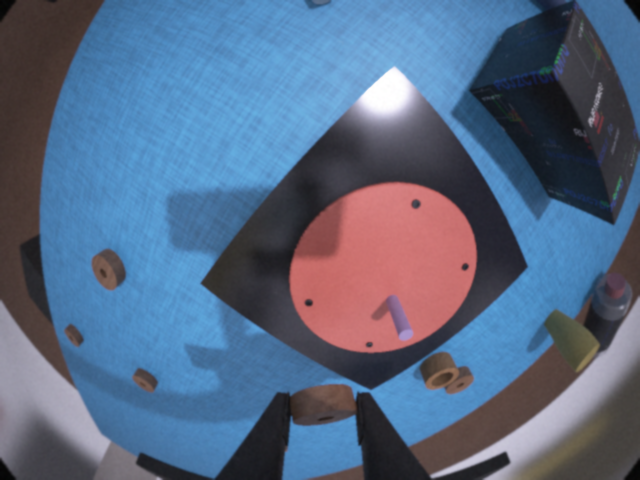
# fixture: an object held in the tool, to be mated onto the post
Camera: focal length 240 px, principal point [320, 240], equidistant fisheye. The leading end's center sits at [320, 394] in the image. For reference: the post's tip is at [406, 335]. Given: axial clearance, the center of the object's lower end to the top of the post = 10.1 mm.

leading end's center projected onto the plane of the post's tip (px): [321, 377]
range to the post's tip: 10.2 cm
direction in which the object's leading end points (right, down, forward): [-0.17, -0.57, 0.80]
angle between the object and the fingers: 17°
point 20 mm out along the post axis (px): [420, 373]
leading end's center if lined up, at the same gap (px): [412, 353]

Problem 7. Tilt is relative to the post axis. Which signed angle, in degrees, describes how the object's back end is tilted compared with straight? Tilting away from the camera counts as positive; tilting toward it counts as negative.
+15°

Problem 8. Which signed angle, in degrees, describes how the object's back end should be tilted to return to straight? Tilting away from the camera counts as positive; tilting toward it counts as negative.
-15°
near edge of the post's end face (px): [406, 329]

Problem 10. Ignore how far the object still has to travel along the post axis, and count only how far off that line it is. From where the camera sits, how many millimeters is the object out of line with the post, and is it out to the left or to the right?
39.1 mm, to the left

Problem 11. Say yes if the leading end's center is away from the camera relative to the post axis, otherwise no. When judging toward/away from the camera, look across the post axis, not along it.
yes

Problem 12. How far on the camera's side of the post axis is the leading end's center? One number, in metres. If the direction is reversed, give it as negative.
-0.0190
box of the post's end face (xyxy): [398, 329, 413, 340]
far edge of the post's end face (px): [405, 340]
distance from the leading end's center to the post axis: 0.0435 m
